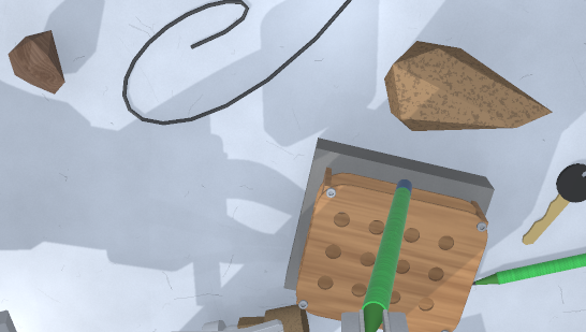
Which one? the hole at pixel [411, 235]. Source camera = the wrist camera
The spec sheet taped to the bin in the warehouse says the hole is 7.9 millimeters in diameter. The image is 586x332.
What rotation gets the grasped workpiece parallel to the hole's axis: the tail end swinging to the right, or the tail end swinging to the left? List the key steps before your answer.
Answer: Leading end at (404, 186)
50 mm back along its center line: (396, 220)
If it were straight, that would be at (416, 227)
The difference has a component of 17.3 px to the left
At about 2.52 px/mm, that's 17.3 / 2.52 = 6.9 mm
Its tail end leans asin(6.9 / 50) = 8° that way, so its leading end points to the right
Answer: right
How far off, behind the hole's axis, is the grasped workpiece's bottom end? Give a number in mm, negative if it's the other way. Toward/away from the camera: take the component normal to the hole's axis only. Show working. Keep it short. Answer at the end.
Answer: Leading end at (404, 186), hole at (411, 235)
Gap along the axis ≈ 1.5 mm
Pushed straight in, it lands at (404, 185)
Its miss has a component of 50.3 px toward the viewer
Scale that way ≈ 1.93 px/mm
Offset = 50.3 / 1.93 = 26.1 mm
Answer: -26.1
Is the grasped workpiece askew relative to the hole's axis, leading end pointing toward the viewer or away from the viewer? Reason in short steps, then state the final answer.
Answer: Leading end at (404, 186)
50 mm back along its center line: (396, 220)
If it were straight, that would be at (416, 227)
The difference has a component of 11.2 px toward the viewer
At about 2.31 px/mm, that's 11.2 / 2.31 = 4.8 mm
Its tail end leans asin(4.8 / 50) = 6° that way, so its leading end points away from the viewer
Answer: away
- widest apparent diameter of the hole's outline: 16 px
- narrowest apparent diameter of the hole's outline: 15 px
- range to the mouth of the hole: 31.4 cm
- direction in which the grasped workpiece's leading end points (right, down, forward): [0.16, -0.29, 0.94]
